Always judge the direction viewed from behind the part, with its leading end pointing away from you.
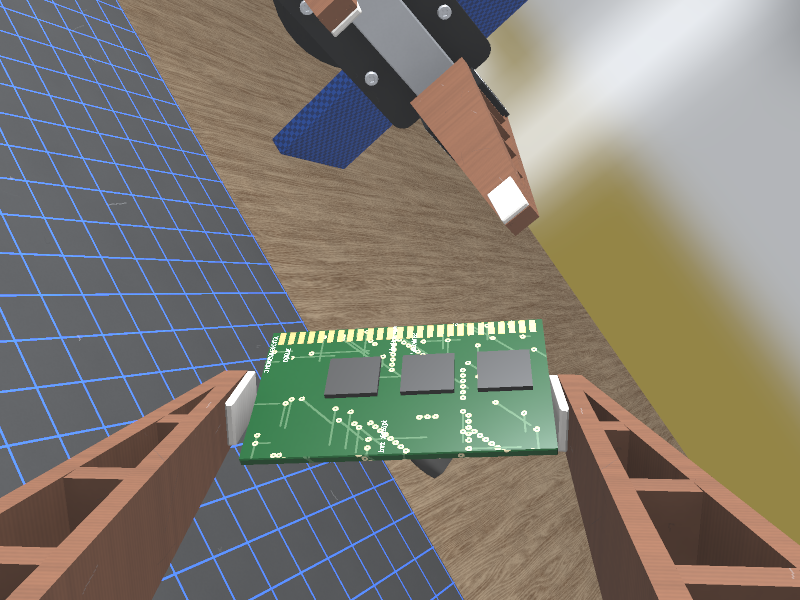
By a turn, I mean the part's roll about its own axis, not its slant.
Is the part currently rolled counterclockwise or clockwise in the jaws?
Counterclockwise
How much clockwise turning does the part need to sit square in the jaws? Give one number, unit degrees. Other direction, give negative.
5
